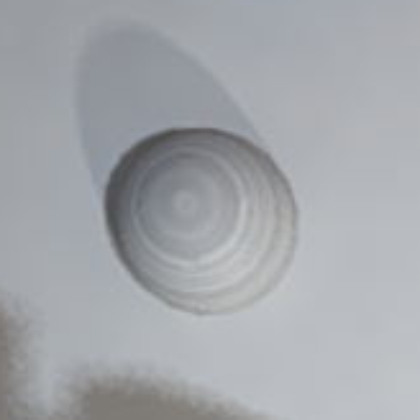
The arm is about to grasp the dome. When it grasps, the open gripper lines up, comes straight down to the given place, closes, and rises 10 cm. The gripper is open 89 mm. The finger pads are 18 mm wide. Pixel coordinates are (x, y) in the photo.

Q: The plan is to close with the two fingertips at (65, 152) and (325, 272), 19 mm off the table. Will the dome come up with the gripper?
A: No.
